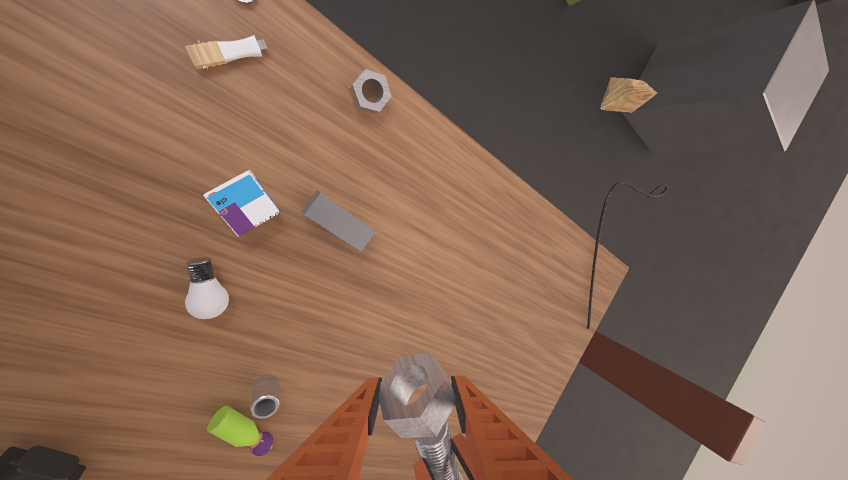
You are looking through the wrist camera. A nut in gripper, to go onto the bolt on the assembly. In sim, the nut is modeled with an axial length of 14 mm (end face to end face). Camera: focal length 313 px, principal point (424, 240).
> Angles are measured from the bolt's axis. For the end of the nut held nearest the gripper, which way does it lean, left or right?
left

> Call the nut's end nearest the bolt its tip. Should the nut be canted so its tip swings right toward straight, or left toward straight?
Left

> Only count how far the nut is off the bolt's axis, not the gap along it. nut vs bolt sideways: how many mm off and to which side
0.8 mm, right

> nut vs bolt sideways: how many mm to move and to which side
0.8 mm, left

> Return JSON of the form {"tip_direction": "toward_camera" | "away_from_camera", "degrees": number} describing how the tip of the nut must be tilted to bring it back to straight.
{"tip_direction": "away_from_camera", "degrees": 5}

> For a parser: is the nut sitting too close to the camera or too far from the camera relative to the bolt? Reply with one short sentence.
It is too far from the camera.
